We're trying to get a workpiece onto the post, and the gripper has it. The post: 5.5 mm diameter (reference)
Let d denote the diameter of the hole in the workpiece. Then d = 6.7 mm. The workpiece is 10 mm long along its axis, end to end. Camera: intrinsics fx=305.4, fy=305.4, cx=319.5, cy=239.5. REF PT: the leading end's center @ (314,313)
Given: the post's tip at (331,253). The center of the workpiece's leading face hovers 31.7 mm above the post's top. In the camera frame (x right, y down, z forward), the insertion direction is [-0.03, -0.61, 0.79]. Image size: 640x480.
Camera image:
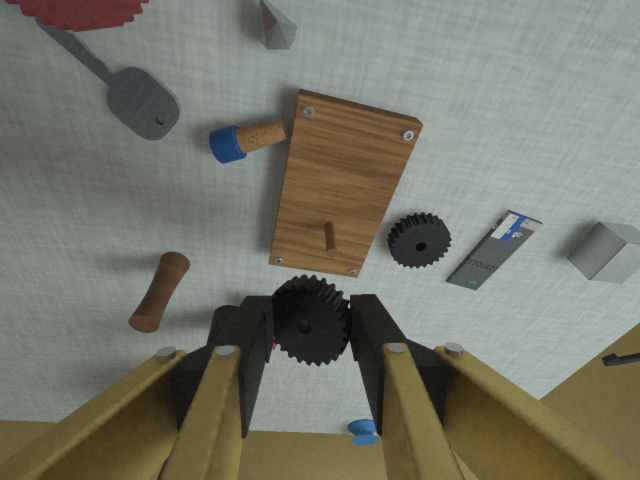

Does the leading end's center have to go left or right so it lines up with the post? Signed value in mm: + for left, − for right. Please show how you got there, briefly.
Leading end at (314,313), post at (331,253)
Gap along the axis ≈ 31.7 mm
Pushed straight on, it lands at (313,263)
Its miss has a component of 18.9 px left
Scale that way ≈ 2.01 px/mm
Offset = 18.9 / 2.01 = 9.4 mm
Answer: -9.4

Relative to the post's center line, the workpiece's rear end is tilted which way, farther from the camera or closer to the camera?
closer

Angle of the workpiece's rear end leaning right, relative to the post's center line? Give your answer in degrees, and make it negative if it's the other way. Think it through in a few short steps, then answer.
Leading end at (314,313)
10 mm back along its center line: (304,326)
If it were straight, that would be at (314,334)
The difference has a component of 9.8 px left
At about 2.53 px/mm, that's 9.8 / 2.53 = 3.9 mm
Its rear end leans asin(3.9 / 10) = 23° that way, so its leading end points right
Answer: -23

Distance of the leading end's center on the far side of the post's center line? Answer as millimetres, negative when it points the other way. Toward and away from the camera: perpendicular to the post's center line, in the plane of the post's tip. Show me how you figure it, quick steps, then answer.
Leading end at (314,313), post at (331,253)
Gap along the axis ≈ 31.7 mm
Pushed straight on, it lands at (313,263)
Its miss has a component of 9.1 px farther from the camera
Scale that way ≈ 1.51 px/mm
Offset = 9.1 / 1.51 = 6.0 mm
Answer: +6.0

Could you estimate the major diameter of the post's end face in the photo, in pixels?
11 px

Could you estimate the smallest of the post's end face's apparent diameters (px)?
8 px

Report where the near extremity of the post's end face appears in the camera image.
(331,248)

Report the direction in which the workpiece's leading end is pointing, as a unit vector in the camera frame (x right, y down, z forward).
[0.38, -0.29, 0.88]
